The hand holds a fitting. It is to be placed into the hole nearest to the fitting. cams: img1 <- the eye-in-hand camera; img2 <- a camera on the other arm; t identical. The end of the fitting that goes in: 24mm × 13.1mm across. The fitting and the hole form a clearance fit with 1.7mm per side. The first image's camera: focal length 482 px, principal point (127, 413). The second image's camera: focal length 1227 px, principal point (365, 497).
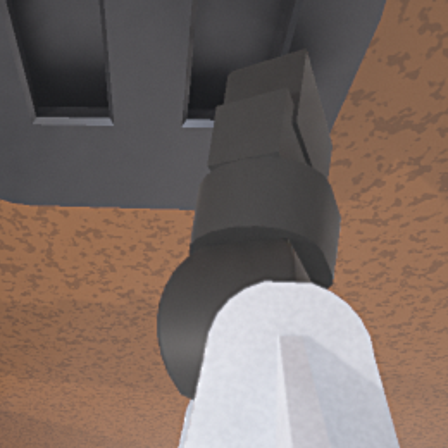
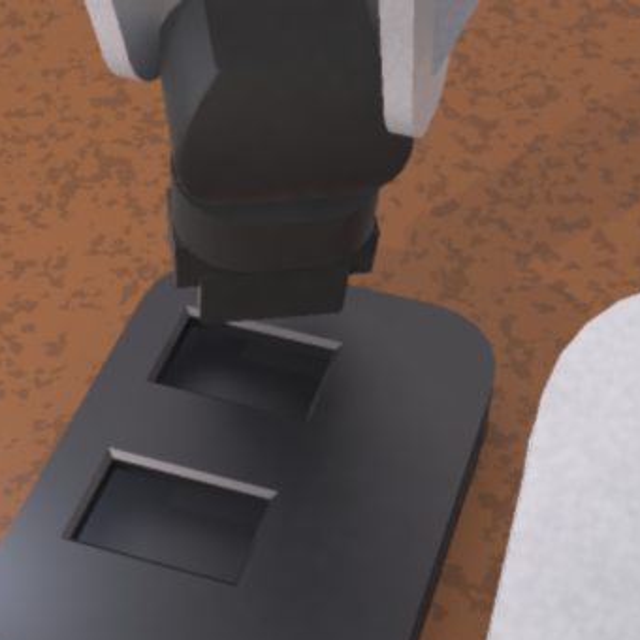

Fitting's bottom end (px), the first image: (284, 107)
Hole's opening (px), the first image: (235, 63)
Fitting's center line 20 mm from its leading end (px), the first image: (270, 209)
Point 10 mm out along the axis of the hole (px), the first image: (235, 106)
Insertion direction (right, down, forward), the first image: [0.06, -0.97, 0.25]
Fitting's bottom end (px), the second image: (266, 288)
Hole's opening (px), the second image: (245, 361)
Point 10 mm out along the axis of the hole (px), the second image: (240, 321)
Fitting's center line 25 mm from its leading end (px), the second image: (275, 191)
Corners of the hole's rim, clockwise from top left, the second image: (189, 310), (335, 345), (304, 416), (152, 378)
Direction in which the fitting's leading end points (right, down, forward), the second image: [-0.13, 0.44, 0.89]
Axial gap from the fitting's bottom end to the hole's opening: 9 mm
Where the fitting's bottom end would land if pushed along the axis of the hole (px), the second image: (269, 325)
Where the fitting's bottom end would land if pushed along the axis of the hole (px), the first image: (284, 69)
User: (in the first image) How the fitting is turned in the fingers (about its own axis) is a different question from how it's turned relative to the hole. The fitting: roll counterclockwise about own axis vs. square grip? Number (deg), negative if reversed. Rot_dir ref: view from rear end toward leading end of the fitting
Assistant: +28
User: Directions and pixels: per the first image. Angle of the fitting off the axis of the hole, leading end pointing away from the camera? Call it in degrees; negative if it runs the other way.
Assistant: -8
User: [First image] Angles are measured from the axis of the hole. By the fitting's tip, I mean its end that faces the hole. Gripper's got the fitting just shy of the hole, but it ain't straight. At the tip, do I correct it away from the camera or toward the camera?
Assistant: Away
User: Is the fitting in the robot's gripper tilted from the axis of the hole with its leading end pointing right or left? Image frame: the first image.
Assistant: Right
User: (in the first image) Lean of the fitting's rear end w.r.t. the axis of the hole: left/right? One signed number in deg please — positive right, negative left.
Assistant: -8
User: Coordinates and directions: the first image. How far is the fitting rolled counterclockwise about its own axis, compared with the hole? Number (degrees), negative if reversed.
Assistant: +29
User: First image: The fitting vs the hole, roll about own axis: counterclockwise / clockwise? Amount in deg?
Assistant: 29° counterclockwise
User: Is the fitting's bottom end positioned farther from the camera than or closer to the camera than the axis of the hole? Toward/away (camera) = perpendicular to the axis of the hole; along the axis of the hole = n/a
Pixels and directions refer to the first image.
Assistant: Farther
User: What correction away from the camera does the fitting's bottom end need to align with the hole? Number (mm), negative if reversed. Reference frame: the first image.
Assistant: -3
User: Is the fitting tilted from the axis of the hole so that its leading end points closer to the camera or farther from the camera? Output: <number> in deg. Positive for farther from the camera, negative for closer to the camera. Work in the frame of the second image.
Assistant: +9
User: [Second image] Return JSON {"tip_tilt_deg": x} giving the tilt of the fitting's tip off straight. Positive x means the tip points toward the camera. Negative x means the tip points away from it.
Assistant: {"tip_tilt_deg": -9}
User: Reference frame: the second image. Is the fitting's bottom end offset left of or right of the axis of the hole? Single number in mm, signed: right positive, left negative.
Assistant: +5
